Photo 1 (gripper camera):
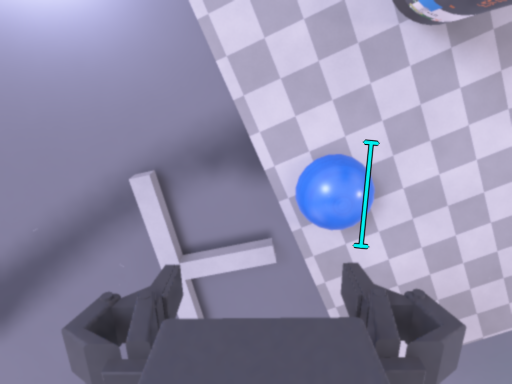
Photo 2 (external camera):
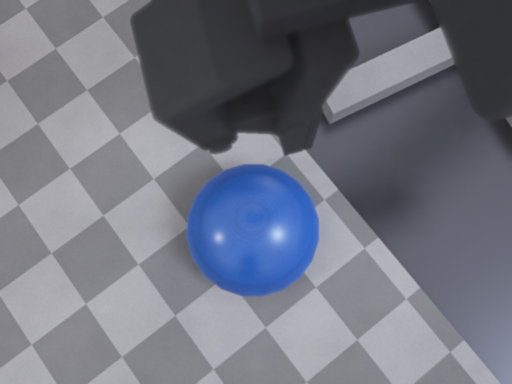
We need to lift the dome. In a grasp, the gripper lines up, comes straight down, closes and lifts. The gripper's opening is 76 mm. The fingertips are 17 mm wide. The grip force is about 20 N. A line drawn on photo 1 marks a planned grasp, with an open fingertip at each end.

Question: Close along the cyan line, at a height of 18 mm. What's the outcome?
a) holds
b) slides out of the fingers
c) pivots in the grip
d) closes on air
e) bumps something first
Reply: b
